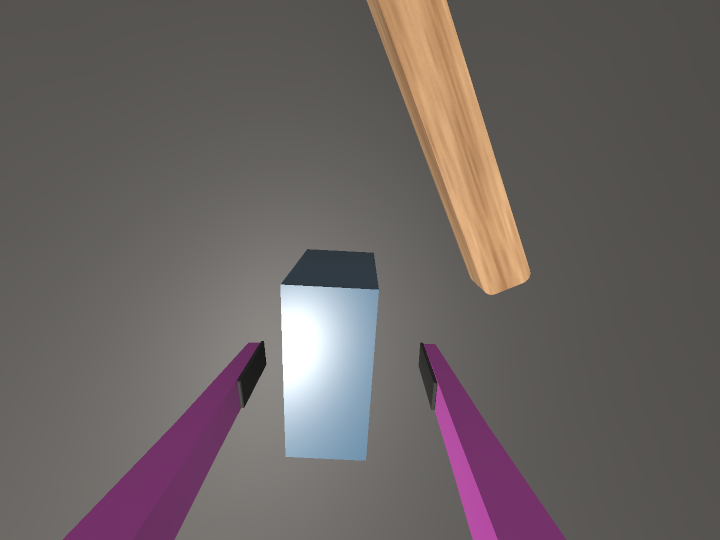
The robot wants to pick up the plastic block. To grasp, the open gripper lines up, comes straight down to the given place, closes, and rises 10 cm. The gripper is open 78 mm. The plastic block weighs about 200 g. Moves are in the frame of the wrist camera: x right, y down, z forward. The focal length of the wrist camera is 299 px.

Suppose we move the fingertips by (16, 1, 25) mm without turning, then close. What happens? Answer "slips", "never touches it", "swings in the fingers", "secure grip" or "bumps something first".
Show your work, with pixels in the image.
Open fingertips: (305, 343) and (437, 344)
Their height above the table: 20 mm
Way in: a finger hits the plastic block at (287, 402).
Answer: bumps something first

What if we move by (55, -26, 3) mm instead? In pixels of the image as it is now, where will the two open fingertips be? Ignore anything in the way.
(373, 301) and (524, 302)

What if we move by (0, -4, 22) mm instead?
(277, 336) and (411, 337)

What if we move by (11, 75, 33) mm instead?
(299, 458) and (425, 460)

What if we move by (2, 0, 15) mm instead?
(278, 345) and (418, 346)
